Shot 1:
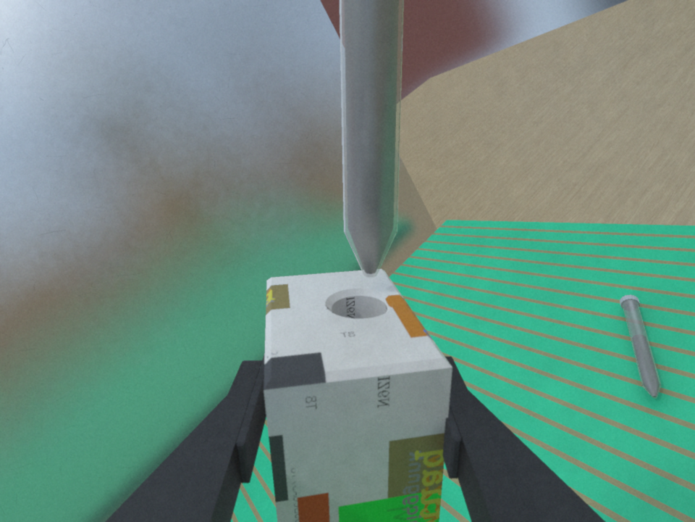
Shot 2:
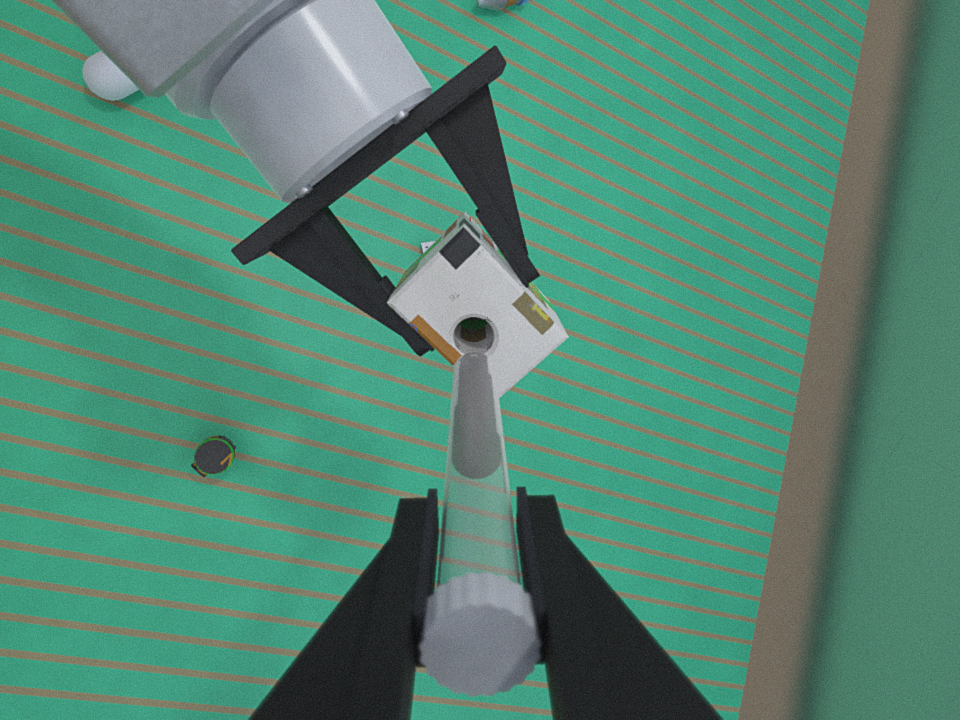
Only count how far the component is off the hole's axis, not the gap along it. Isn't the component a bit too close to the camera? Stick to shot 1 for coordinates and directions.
No
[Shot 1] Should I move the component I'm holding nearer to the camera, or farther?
I should move it nearer.
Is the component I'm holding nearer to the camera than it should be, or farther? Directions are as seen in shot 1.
It's farther than it should be.
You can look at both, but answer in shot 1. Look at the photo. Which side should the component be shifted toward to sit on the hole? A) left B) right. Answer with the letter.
A
